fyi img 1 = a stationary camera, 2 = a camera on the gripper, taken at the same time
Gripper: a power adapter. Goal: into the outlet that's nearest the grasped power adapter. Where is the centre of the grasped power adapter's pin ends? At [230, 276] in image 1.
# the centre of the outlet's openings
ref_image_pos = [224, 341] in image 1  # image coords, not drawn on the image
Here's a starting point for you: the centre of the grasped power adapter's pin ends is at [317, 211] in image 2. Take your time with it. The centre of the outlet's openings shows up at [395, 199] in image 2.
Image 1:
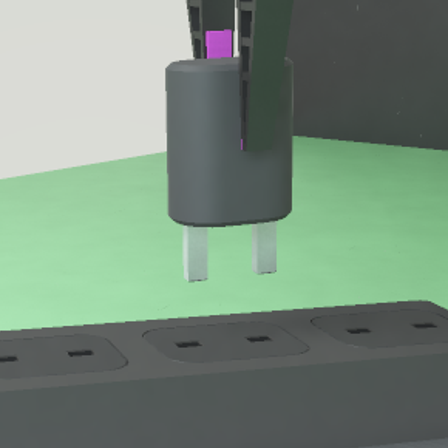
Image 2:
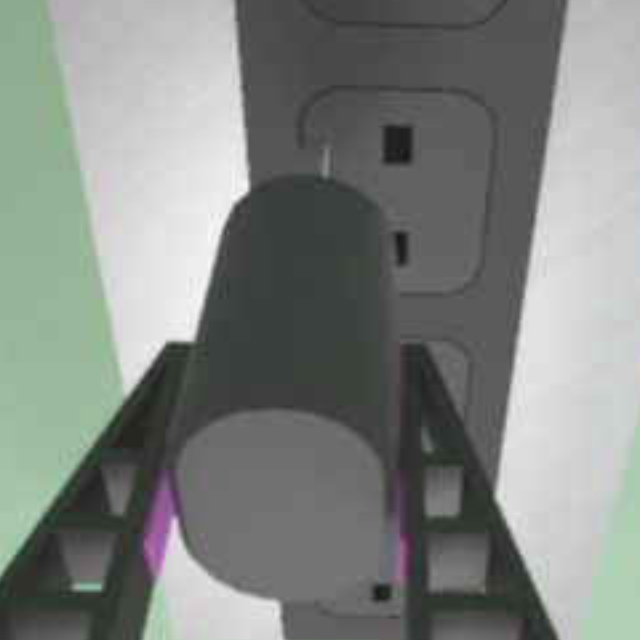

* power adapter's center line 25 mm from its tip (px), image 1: [230, 194]
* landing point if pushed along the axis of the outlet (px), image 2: [323, 166]
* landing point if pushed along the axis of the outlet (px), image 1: [228, 327]
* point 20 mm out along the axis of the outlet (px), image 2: [395, 258]
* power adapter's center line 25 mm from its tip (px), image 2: [307, 303]
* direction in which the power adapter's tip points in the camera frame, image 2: [-0.01, -0.64, 0.77]
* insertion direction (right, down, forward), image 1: [0.00, 0.96, 0.28]
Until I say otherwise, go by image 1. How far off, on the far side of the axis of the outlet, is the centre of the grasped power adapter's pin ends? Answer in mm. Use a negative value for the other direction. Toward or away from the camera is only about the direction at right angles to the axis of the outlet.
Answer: 15
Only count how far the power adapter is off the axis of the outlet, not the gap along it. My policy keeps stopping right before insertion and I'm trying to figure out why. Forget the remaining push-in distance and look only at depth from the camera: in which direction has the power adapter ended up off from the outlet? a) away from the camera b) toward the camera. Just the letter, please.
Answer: a
